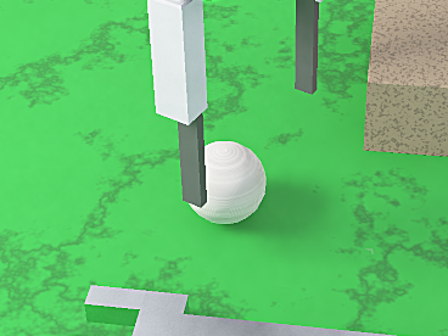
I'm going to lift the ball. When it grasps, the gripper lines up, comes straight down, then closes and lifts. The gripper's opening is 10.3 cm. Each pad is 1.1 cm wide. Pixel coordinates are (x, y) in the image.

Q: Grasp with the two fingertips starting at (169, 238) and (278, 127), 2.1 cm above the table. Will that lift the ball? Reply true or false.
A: true
